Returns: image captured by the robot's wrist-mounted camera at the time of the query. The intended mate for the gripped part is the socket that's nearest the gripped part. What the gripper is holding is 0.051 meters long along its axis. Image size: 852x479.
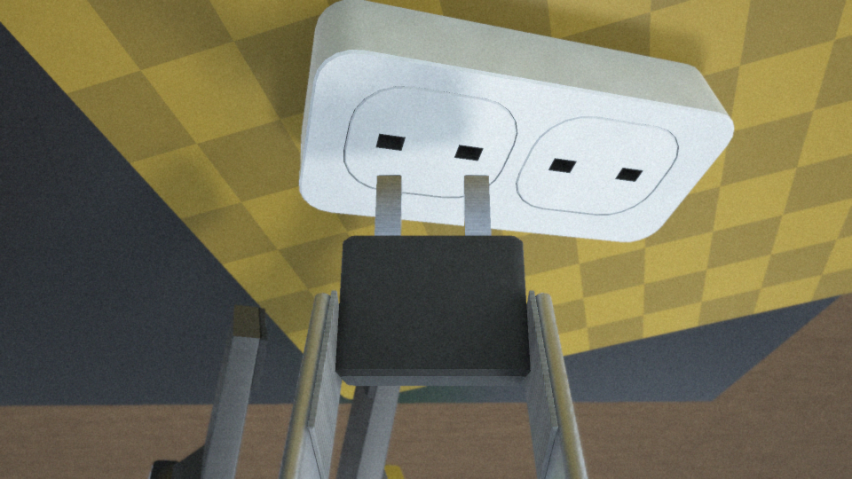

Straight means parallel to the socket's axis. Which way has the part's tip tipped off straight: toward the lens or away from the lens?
Toward the lens, by 17°.
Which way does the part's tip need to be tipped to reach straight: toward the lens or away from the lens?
Away from the lens, by 17°.
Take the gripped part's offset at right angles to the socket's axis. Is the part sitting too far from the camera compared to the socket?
No
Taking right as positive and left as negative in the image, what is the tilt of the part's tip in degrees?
8°
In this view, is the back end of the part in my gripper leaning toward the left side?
Yes
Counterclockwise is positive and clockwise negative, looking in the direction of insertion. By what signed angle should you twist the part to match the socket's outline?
-16°
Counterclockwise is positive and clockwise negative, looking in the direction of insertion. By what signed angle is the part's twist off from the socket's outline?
+16°
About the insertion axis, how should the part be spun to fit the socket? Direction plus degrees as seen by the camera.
CW 16°
